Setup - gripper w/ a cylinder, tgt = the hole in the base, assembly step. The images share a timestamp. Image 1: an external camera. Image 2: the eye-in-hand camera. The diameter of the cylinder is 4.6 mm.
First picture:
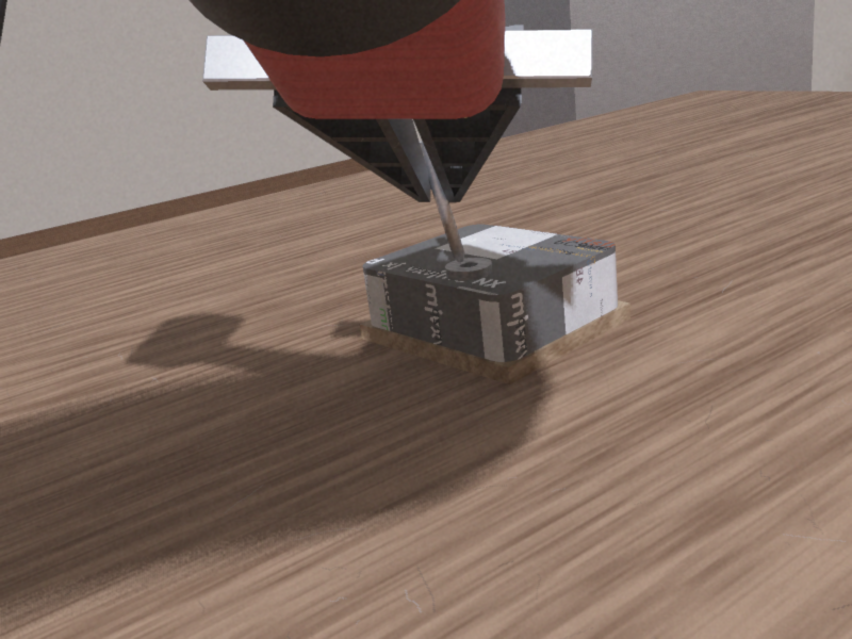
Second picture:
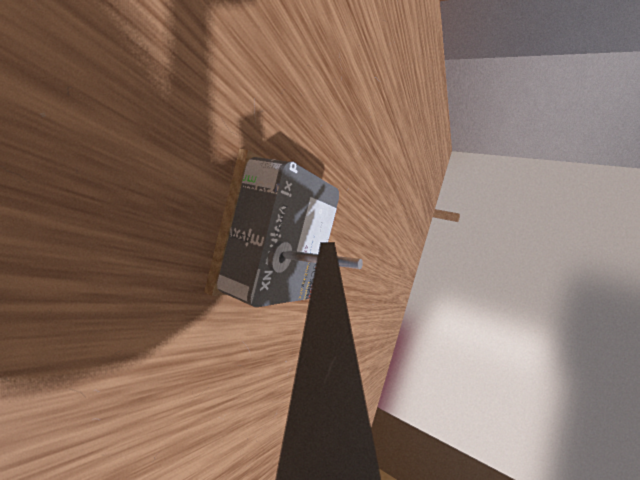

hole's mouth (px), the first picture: (468, 264)
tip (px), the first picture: (460, 261)
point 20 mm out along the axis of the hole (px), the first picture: (462, 209)
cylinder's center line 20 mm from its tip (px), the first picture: (444, 208)
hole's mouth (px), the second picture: (282, 257)
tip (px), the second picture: (284, 254)
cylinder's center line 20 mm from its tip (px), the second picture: (315, 258)
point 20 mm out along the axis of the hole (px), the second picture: (314, 268)
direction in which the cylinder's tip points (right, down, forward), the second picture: [-0.82, -0.07, 0.56]
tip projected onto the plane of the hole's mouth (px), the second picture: (282, 253)
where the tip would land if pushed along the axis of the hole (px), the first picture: (461, 264)

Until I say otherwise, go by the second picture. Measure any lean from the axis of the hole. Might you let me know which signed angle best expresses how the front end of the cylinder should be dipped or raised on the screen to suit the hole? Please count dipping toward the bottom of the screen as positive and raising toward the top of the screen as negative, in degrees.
-8°

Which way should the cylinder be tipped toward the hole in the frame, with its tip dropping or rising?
rising

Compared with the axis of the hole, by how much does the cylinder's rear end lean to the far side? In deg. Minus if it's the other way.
-8

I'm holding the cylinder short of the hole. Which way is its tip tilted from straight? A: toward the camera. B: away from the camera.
B

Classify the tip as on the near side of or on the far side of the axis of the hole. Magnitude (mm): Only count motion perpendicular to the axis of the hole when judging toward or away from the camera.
near side, 2 mm

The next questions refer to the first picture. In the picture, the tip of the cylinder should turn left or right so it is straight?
left

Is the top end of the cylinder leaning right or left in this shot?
Left.
